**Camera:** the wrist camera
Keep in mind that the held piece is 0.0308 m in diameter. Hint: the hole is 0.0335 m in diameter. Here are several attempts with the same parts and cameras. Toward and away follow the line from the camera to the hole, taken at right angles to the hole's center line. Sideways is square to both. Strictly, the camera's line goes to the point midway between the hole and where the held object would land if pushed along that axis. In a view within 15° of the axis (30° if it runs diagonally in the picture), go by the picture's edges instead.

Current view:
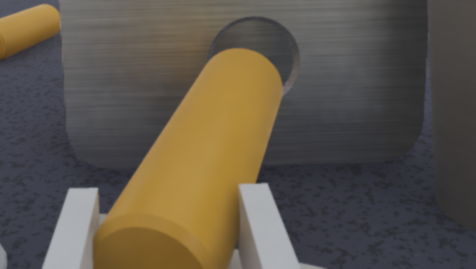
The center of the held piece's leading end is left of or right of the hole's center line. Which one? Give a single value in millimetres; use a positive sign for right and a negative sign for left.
-8.1
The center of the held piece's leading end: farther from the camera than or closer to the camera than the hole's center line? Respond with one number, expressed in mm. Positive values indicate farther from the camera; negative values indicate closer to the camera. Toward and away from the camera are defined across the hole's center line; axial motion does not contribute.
1.1

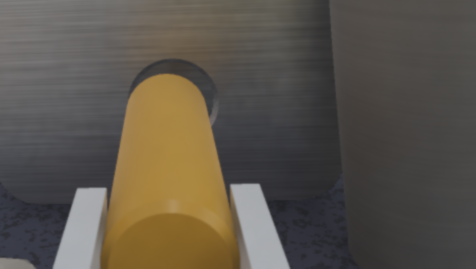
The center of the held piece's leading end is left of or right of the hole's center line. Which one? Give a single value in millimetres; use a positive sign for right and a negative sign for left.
-2.3
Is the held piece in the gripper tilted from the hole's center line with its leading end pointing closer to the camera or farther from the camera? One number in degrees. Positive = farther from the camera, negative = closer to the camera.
1
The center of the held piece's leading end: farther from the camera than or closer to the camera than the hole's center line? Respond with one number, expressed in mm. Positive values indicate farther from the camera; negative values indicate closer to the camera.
-0.8

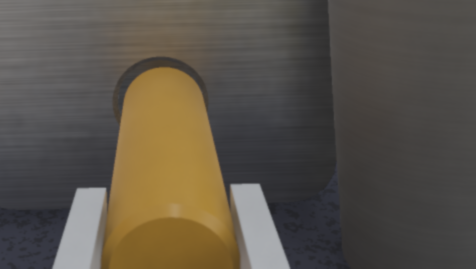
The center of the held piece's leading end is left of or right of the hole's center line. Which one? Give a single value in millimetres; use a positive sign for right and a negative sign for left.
1.2
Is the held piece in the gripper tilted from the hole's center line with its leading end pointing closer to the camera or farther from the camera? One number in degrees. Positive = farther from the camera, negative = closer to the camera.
0
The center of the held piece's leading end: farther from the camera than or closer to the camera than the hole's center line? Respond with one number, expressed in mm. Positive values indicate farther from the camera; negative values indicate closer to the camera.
0.2

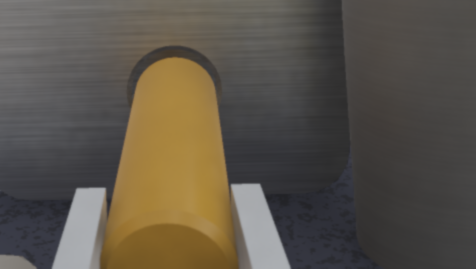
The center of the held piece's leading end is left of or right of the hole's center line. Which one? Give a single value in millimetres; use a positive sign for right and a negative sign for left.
0.4
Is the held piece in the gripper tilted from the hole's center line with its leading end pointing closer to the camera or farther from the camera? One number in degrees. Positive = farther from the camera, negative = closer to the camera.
-5
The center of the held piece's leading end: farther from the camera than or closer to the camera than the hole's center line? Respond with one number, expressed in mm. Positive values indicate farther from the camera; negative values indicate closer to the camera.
-0.4

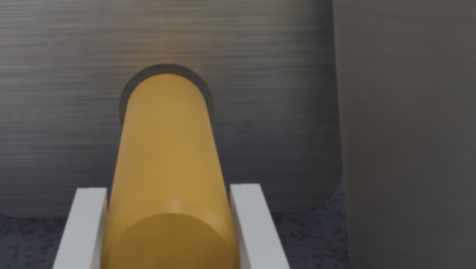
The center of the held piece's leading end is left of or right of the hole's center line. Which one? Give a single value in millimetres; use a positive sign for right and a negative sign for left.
0.0
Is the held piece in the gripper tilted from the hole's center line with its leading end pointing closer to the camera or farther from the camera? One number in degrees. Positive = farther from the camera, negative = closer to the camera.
0
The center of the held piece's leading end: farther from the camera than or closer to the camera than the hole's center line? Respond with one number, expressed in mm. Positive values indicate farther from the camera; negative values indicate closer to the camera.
0.0

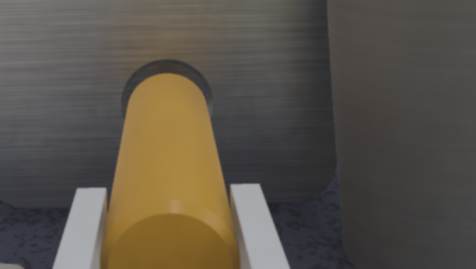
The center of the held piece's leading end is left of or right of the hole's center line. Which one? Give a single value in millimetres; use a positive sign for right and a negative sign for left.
0.0
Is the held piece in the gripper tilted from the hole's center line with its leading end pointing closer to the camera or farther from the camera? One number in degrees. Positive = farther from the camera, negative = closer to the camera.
0
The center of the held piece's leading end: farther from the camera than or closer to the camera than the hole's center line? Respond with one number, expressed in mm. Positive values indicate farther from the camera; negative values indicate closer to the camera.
-0.7

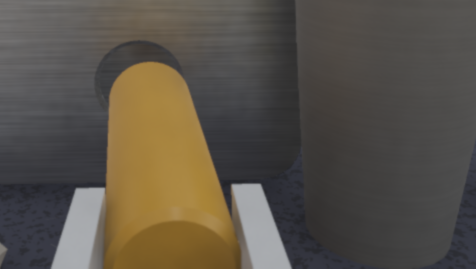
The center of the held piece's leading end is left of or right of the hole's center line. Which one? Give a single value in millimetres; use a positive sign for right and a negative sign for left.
4.0
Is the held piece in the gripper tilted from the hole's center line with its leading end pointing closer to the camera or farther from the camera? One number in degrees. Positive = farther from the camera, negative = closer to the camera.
-2

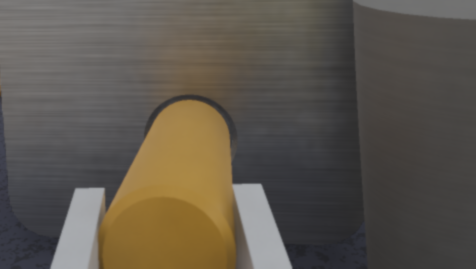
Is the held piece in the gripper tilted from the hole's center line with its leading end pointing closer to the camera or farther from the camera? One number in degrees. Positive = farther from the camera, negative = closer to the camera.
7
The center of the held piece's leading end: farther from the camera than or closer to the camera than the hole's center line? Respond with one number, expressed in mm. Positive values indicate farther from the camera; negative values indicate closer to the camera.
-2.4
